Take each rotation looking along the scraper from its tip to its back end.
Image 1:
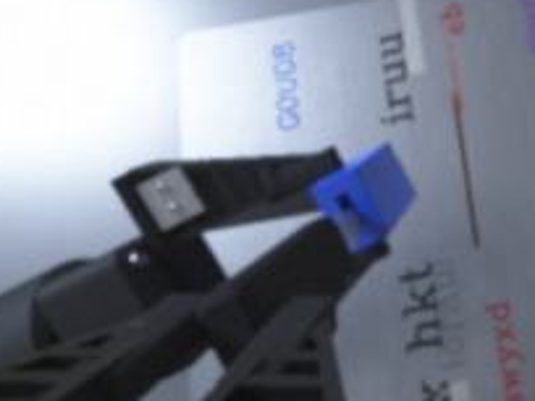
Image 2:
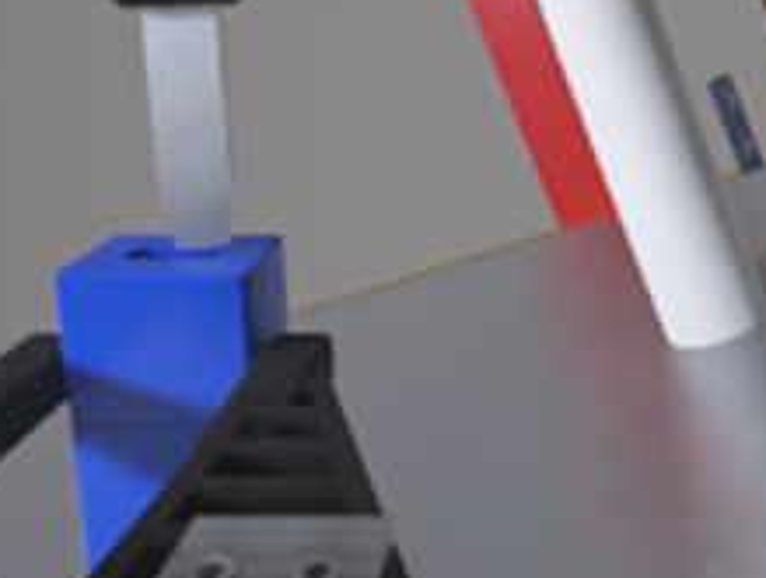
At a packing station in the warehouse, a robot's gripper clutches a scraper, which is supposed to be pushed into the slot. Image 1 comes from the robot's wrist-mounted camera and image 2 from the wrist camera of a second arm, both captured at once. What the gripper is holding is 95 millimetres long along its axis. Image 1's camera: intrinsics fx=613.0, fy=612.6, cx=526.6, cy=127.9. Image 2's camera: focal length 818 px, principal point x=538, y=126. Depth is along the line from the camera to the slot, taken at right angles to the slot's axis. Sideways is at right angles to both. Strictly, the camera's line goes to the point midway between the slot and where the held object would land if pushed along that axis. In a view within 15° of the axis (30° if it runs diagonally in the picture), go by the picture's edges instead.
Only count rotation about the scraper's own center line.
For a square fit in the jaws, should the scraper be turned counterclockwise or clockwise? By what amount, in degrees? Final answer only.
counterclockwise, 27°
